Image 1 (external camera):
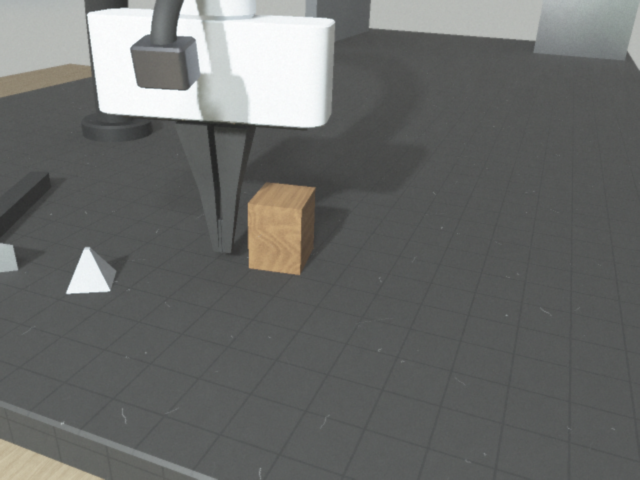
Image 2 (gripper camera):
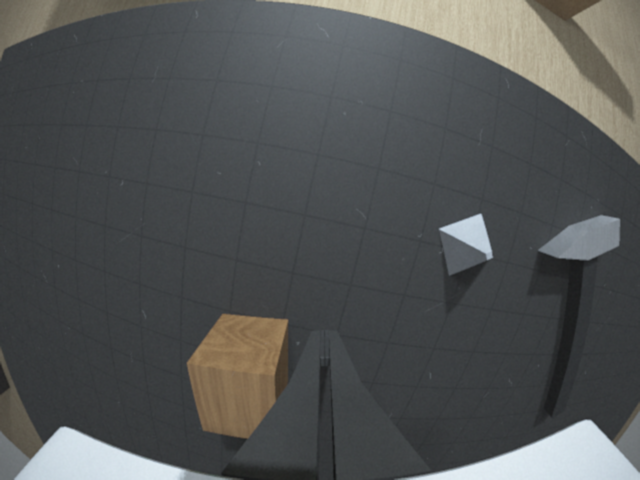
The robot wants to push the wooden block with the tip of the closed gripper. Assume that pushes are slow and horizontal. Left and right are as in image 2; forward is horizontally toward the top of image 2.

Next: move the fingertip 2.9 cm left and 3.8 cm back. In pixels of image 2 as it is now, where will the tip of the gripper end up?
(277, 383)

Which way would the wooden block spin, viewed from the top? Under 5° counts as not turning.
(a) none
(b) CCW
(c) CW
c
